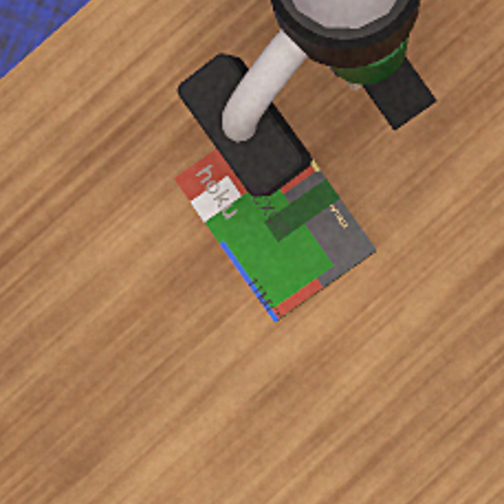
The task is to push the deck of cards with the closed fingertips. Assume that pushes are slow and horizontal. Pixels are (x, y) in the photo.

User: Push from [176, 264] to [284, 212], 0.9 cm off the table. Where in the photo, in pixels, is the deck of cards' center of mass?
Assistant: [276, 215]

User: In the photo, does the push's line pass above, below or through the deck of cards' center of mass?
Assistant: Through it

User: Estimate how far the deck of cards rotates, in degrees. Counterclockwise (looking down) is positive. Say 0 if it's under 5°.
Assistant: 0
